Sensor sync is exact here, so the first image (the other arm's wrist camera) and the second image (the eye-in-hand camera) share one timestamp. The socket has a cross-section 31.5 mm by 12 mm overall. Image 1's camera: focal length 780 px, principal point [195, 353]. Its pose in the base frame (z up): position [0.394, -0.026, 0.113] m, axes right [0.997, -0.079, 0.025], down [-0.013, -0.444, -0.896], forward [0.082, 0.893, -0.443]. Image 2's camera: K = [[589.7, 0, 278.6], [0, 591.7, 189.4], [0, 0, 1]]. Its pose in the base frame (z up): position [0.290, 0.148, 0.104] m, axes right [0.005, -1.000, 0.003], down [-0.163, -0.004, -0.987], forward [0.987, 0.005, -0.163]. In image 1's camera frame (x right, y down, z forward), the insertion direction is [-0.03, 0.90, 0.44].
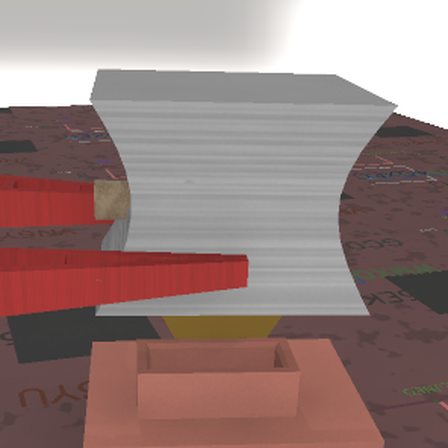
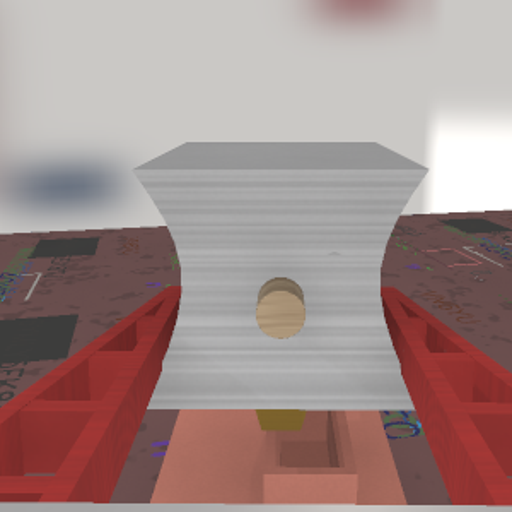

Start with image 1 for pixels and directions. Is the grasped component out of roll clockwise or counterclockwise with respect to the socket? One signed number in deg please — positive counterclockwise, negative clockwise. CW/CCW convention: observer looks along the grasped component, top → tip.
0

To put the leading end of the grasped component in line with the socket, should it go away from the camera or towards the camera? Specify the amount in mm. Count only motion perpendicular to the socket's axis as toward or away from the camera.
6.0 mm towards

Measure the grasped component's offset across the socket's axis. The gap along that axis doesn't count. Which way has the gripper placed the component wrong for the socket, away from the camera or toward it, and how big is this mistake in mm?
Away from the camera, 6.0 mm.

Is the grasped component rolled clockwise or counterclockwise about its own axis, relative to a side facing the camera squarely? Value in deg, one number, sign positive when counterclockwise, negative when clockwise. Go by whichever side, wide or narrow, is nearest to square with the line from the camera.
7
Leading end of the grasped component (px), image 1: [219, 331]
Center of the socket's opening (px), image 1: [215, 354]
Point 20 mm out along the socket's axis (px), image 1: [218, 277]
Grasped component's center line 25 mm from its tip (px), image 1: [223, 233]
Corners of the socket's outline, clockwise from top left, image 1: [149, 344], [275, 343], [284, 365], [151, 367]
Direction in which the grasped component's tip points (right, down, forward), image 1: [-0.03, 0.90, 0.44]
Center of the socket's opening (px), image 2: [306, 421]
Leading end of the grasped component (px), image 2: [281, 403]
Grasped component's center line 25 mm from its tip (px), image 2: [281, 299]
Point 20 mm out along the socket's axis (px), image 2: [307, 338]
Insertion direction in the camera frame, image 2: [0.00, 0.99, 0.16]
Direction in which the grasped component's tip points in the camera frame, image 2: [0.00, 0.99, 0.16]
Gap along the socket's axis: 3.6 mm
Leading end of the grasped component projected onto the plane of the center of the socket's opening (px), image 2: [281, 417]
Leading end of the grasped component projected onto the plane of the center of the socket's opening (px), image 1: [218, 344]

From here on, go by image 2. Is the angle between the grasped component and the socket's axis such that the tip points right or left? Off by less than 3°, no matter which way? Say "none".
none

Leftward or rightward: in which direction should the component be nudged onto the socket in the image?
Rightward

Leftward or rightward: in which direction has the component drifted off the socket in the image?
Leftward
